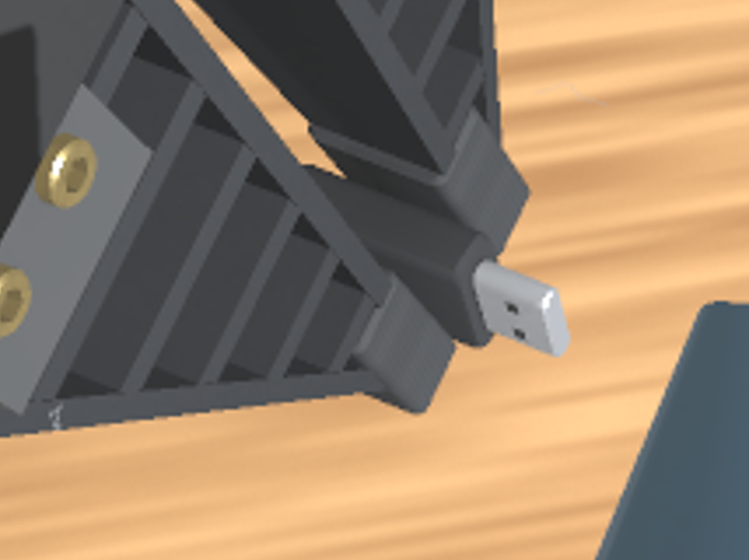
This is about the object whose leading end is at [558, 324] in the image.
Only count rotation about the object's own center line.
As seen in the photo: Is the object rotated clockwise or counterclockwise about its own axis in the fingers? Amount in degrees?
Clockwise, 17.2°
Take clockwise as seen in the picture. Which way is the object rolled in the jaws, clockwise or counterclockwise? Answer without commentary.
Clockwise
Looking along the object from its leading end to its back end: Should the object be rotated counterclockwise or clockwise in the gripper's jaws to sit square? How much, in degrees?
Counterclockwise, 17.2°
